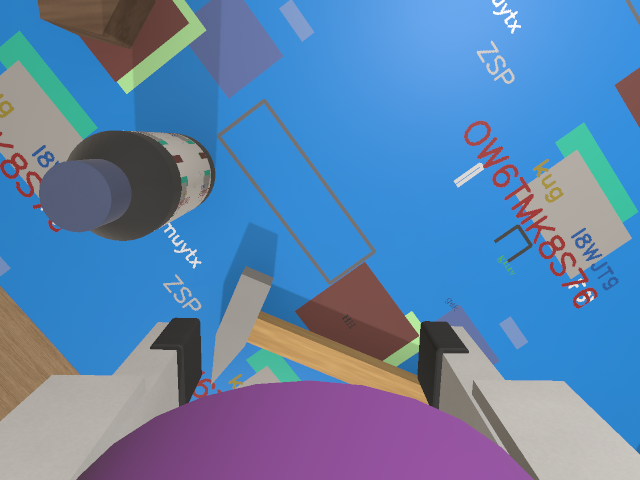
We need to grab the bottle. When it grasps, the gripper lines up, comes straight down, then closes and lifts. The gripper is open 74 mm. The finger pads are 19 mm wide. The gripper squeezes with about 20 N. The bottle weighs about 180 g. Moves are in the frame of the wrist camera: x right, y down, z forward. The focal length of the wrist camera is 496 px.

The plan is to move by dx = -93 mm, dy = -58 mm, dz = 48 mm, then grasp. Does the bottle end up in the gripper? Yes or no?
Yes

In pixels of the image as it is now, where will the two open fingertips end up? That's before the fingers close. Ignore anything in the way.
[14, 191] and [185, 194]

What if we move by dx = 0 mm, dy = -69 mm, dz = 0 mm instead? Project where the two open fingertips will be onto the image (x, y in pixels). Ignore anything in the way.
[201, 146] and [418, 150]

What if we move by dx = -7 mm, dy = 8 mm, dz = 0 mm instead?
[181, 370] and [398, 372]

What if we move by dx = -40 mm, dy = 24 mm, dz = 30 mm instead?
[119, 391] and [304, 393]

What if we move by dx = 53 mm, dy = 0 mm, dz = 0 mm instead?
[356, 348] and [572, 350]

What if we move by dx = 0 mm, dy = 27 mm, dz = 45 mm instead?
[226, 388] and [397, 390]

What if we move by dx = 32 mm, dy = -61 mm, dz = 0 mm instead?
[295, 169] and [512, 173]

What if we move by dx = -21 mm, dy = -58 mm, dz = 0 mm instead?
[140, 178] and [358, 182]

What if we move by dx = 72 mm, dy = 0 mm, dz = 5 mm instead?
[409, 344] and [618, 347]
